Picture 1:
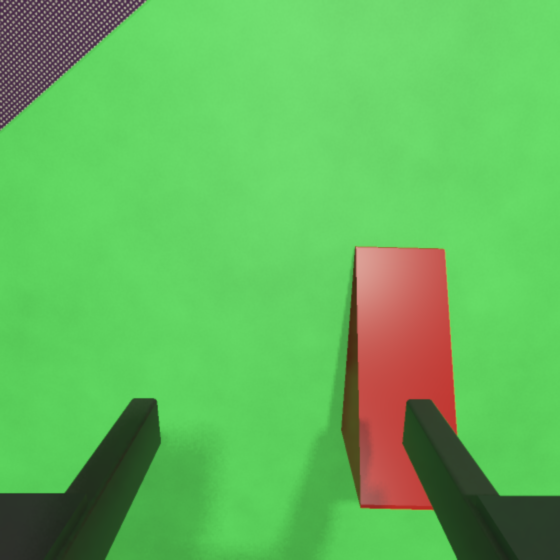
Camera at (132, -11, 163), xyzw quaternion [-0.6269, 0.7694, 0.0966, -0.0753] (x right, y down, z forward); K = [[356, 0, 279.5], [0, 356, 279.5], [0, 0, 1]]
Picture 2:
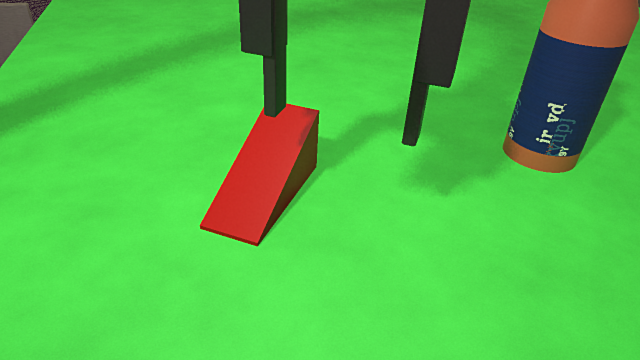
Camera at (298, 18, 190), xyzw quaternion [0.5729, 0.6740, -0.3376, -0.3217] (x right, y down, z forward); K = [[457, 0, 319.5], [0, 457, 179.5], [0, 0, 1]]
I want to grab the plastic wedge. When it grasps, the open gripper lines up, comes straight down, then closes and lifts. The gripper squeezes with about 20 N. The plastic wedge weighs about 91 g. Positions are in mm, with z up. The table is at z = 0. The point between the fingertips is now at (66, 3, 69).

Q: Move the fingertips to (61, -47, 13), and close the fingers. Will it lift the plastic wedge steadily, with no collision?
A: Yes.

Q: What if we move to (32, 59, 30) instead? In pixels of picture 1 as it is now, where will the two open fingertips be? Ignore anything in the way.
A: (90, 452) and (255, 453)

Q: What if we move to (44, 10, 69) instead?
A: (160, 484) and (390, 485)
